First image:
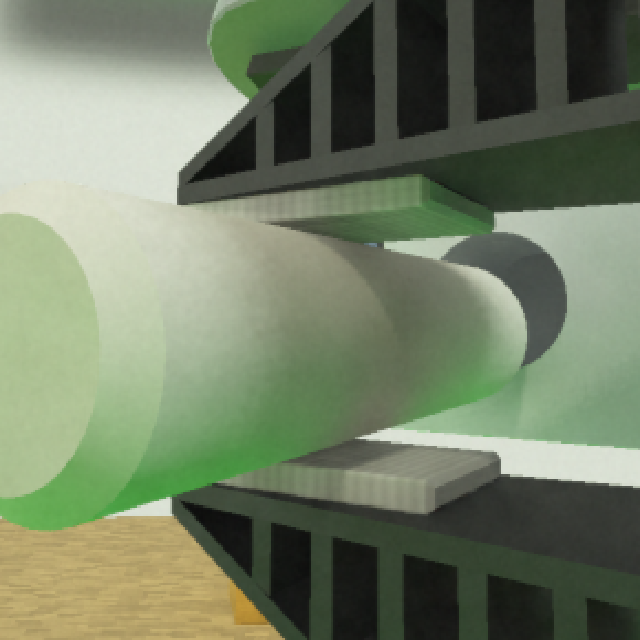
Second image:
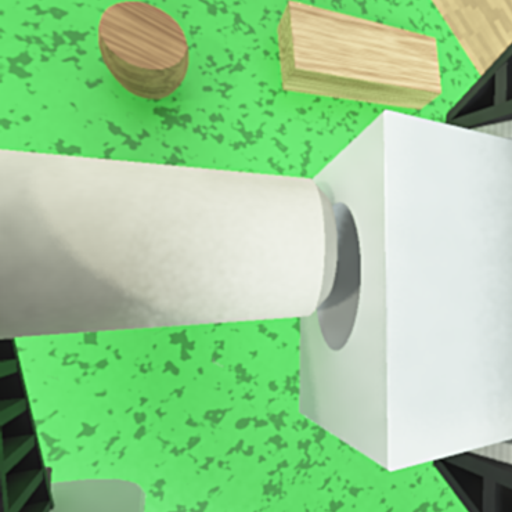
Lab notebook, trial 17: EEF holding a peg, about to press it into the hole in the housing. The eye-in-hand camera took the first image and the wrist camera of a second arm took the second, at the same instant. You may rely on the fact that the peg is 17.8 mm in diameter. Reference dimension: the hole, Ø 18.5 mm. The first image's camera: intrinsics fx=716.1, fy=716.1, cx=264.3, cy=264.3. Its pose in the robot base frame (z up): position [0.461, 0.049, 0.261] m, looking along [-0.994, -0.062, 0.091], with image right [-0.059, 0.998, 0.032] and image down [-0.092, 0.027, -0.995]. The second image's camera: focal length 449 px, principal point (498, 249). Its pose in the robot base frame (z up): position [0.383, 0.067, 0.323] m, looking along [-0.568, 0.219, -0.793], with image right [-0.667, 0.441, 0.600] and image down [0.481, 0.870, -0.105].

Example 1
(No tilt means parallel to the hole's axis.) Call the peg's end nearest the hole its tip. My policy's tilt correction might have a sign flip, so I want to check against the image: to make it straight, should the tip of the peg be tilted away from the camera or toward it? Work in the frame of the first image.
The tip should be tilted toward the camera.

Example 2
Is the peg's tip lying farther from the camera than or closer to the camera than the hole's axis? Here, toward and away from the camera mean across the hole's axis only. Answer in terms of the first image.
farther

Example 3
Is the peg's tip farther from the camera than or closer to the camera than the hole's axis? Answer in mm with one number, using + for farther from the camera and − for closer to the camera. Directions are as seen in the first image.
+4

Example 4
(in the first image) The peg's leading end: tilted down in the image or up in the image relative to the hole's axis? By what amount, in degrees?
1° up

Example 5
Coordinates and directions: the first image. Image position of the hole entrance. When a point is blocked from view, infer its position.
(492, 301)

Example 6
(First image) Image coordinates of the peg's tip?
(461, 333)

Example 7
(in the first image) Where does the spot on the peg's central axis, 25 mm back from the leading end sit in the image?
(385, 336)

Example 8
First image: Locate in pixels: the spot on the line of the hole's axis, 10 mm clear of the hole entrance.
(466, 297)

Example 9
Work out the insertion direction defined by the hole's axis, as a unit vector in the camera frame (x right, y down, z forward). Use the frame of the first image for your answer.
[0.57, 0.09, 0.82]

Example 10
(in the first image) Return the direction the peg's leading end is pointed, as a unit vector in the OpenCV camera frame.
[0.54, 0.07, 0.84]

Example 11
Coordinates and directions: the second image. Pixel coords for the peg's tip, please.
(322, 247)

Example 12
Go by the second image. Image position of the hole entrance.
(335, 275)

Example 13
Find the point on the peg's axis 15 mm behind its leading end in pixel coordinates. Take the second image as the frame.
(184, 246)

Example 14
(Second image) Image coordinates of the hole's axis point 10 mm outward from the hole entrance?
(244, 275)

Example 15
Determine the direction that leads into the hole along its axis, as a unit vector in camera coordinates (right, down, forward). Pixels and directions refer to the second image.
[0.80, 0.04, 0.60]

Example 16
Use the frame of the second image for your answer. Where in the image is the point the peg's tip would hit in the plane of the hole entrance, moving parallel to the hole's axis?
(325, 247)

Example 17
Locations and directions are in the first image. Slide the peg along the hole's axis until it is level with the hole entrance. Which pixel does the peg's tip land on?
(462, 333)
